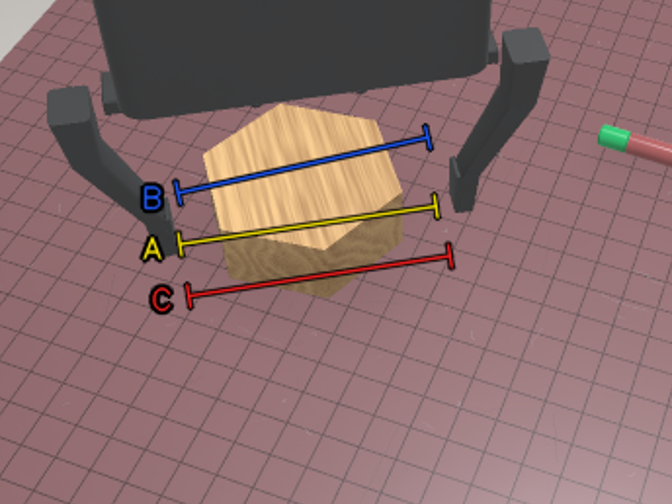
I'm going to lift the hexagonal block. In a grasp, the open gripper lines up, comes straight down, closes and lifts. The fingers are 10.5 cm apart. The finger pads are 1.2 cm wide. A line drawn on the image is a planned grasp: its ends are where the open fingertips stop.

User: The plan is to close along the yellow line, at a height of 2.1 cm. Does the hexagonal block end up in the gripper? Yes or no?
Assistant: Yes
